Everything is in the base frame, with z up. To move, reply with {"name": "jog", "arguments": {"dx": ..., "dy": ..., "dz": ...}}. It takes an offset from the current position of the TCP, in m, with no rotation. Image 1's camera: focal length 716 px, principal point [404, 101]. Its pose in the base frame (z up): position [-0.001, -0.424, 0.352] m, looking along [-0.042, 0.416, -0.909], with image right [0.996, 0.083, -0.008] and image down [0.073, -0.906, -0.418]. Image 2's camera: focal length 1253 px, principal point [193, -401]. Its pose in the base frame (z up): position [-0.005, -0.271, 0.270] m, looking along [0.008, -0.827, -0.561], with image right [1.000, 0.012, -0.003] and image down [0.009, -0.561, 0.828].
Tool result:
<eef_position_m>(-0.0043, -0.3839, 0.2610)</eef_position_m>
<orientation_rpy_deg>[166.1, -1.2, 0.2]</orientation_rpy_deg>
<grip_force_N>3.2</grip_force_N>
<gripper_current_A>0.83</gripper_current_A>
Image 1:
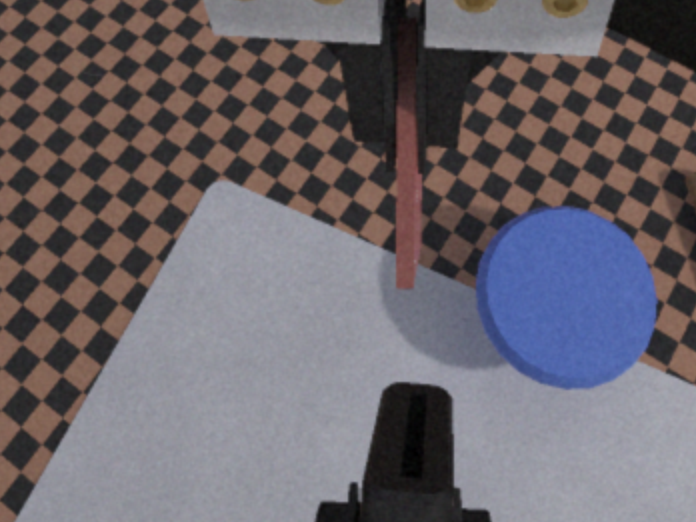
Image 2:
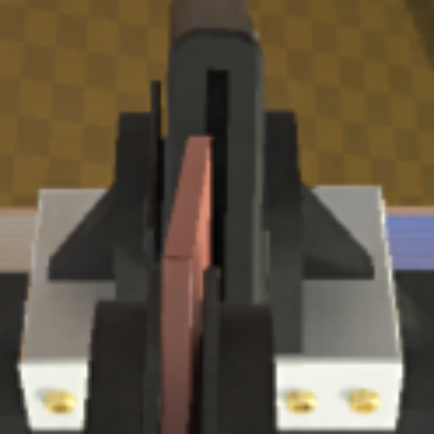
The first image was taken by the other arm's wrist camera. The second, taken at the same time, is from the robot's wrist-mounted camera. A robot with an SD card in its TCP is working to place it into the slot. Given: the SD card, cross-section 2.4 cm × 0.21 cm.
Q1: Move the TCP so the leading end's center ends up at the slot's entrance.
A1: {"name": "jog", "arguments": {"dx": 0.0023, "dy": -0.0199, "dz": -0.0107}}
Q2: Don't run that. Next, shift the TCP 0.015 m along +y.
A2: {"name": "jog", "arguments": {"dx": 0.0000, "dy": 0.0150, "dz": 0.0000}}
